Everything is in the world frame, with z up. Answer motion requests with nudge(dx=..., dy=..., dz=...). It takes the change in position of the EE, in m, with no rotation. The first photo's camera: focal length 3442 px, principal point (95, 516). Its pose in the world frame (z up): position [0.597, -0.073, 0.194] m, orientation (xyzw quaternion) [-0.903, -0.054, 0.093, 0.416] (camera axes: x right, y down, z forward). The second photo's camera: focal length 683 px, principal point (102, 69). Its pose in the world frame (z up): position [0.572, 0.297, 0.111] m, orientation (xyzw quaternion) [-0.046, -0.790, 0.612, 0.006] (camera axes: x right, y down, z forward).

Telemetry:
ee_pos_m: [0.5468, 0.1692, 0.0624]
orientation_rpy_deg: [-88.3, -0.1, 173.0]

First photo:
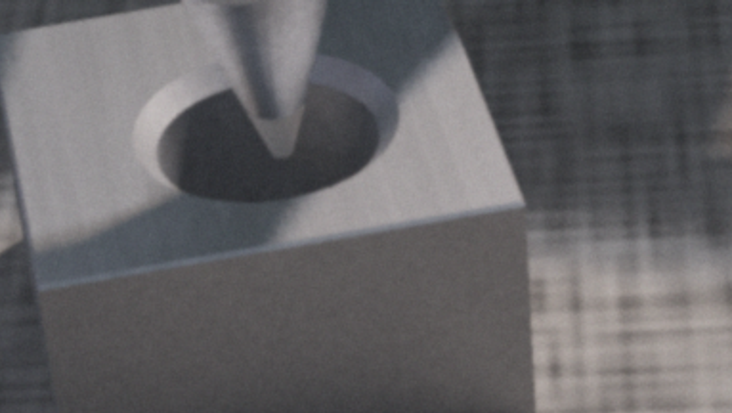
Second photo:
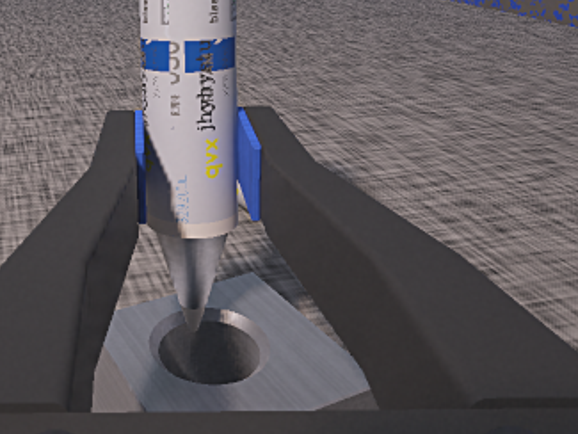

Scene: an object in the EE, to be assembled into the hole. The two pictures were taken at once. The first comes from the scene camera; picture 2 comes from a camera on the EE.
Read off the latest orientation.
[-88.3, -0.1, 173.0]
